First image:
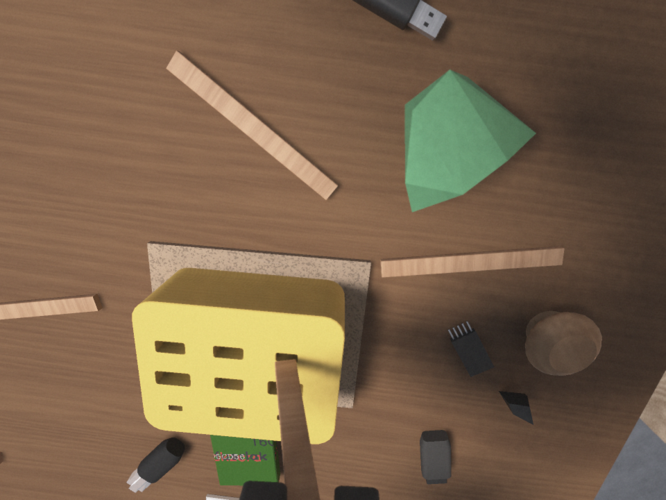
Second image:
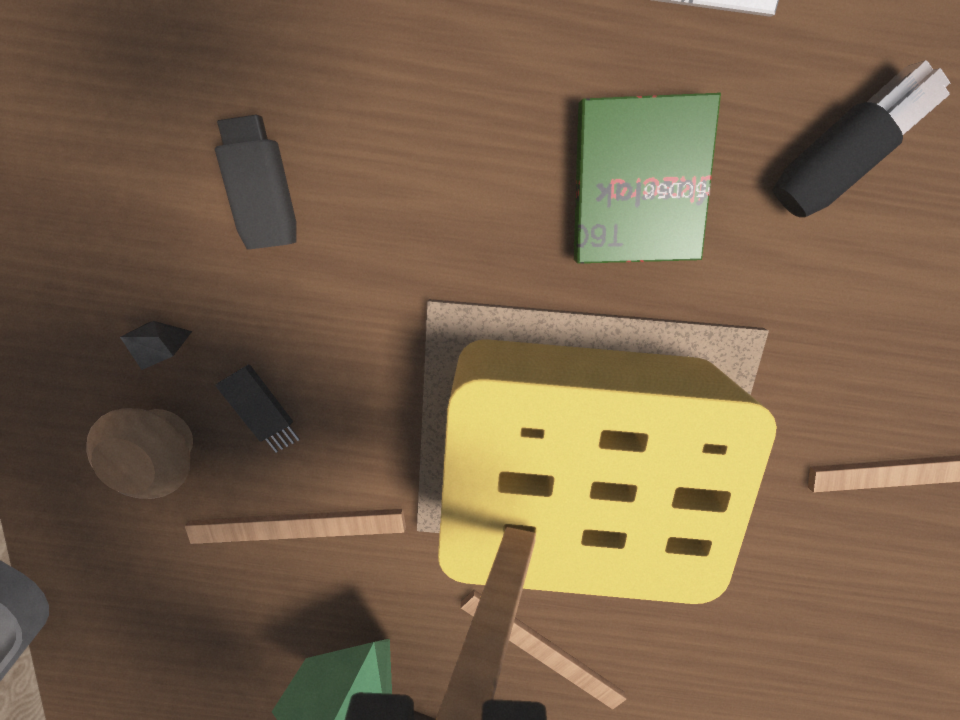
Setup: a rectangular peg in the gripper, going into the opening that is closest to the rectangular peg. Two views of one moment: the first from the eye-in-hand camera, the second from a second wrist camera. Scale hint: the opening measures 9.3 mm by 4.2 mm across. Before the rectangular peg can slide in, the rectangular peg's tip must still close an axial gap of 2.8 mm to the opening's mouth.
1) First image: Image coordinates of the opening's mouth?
[286, 358]
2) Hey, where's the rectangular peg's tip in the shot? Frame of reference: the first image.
[285, 364]
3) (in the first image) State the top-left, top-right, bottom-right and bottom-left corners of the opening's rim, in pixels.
[275, 352], [297, 354], [297, 363], [275, 361]
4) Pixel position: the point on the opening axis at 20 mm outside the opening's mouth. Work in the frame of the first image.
[278, 391]
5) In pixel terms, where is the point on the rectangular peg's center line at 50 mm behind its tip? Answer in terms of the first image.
[300, 477]
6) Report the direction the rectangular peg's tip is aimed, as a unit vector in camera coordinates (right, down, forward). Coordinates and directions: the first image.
[-0.20, -0.35, 0.92]
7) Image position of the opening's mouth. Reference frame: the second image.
[519, 531]
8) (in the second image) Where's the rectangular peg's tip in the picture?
[520, 535]
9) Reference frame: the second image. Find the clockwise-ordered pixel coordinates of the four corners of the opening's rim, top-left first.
[504, 524], [536, 527], [534, 538], [503, 536]
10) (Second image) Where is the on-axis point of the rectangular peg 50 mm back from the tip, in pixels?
[471, 690]
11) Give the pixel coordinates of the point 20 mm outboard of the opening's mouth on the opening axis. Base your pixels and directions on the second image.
[523, 582]
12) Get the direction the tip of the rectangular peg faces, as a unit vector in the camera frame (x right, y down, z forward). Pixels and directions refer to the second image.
[0.28, -0.30, 0.91]
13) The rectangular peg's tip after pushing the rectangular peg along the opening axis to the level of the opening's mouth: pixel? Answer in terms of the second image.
[520, 529]
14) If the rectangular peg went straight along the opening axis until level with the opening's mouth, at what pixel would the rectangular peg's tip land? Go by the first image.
[286, 359]
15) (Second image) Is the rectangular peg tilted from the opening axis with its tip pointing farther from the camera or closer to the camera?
farther
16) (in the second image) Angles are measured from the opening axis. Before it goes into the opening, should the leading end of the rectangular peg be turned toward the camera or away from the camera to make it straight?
toward
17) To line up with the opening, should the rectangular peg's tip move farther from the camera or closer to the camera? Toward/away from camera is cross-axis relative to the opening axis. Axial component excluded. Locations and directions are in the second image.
farther
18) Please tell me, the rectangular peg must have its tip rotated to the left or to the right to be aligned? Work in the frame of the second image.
To the left.
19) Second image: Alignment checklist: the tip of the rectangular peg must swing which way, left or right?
left
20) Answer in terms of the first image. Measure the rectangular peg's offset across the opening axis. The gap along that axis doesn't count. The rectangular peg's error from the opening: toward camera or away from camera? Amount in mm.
Away from camera, 1 mm.
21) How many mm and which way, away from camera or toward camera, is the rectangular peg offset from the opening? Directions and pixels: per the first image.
1 mm away from the camera.
